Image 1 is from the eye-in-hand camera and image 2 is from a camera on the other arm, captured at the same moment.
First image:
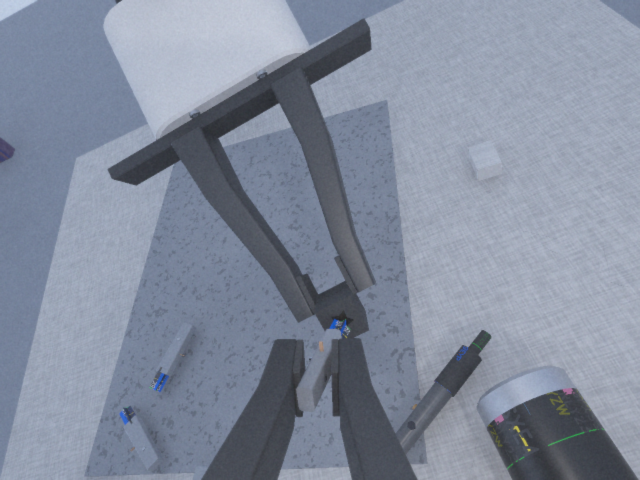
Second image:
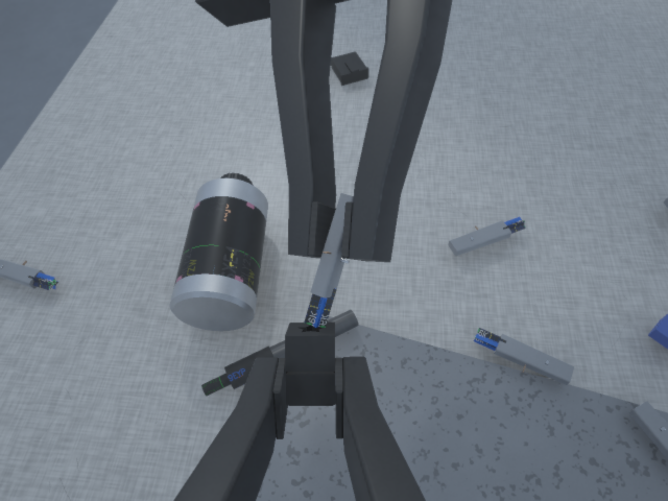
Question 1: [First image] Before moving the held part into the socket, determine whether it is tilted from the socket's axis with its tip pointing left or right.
Right
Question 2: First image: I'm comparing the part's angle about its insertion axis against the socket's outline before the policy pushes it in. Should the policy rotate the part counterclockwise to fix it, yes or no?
Yes.
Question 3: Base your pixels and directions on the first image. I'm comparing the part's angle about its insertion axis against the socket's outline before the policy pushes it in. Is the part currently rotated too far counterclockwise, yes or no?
No.
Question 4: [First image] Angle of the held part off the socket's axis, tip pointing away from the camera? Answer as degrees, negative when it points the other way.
-8
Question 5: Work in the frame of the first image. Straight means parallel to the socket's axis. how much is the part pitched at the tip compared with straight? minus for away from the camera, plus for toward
+8°
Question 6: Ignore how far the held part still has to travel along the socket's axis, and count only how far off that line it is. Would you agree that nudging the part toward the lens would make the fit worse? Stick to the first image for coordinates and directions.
No
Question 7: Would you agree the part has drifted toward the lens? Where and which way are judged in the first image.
No
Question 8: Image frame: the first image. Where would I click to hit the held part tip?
(341, 326)
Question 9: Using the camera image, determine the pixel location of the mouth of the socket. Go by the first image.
(341, 321)
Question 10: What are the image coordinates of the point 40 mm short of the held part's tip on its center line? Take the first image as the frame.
(310, 389)
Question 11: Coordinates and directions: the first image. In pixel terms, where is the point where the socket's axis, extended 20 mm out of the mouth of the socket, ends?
(342, 342)
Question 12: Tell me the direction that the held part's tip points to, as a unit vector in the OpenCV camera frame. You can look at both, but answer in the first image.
[0.29, -0.32, 0.90]
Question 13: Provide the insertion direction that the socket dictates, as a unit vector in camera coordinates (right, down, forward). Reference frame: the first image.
[0.03, -0.19, 0.98]
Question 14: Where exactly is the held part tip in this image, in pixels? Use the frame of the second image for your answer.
(314, 324)
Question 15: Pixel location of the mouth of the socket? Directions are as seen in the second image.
(311, 328)
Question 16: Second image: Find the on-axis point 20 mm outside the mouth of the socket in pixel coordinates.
(310, 270)
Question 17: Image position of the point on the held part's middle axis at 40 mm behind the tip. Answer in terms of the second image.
(347, 211)
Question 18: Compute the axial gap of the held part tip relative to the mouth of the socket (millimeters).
1 mm
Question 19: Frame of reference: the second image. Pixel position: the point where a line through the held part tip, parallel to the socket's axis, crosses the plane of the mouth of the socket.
(314, 327)
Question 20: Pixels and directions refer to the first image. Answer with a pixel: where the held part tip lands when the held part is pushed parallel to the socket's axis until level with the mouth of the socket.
(341, 325)
